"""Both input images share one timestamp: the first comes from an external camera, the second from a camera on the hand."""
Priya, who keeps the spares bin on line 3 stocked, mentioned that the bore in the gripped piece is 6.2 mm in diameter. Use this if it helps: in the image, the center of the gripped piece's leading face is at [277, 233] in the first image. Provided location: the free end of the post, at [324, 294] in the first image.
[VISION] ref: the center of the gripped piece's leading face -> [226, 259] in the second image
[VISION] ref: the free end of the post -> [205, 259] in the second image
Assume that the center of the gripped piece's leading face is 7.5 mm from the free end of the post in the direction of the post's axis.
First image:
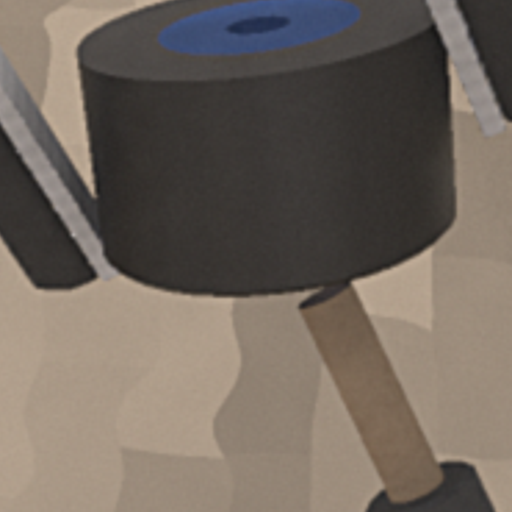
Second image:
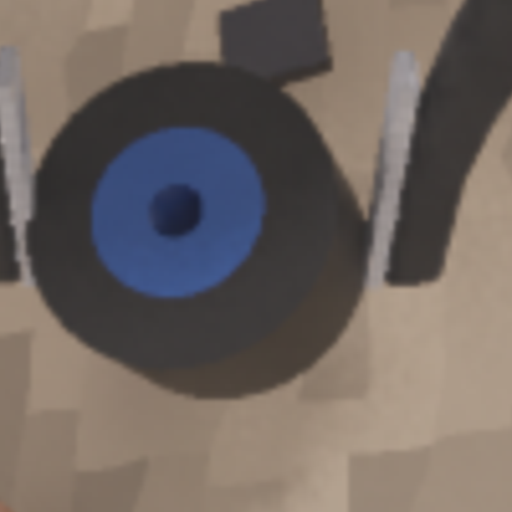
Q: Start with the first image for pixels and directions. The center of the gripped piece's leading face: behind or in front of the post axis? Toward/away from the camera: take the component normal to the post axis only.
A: behind
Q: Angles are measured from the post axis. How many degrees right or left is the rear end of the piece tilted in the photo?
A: 19.1° right.
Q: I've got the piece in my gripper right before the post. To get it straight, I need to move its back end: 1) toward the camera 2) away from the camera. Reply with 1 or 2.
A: 2
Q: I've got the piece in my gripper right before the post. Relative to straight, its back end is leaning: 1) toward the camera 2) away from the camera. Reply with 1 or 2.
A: 1
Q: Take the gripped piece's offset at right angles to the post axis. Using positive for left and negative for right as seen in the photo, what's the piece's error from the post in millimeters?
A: +1.6 mm
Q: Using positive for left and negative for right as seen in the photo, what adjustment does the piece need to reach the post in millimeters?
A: -1.6 mm
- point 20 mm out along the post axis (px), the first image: [239, 115]
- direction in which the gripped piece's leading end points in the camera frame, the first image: [0.16, 0.88, 0.46]
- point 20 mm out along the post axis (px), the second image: [220, 230]
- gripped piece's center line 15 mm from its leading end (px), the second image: [191, 226]
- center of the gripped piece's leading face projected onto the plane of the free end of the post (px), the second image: [220, 269]
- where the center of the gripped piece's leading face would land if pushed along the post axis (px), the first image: [308, 298]
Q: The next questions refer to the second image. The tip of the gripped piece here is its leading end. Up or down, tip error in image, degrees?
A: Down 5.6°
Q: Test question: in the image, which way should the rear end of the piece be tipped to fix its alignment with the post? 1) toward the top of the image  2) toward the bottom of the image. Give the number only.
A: 2
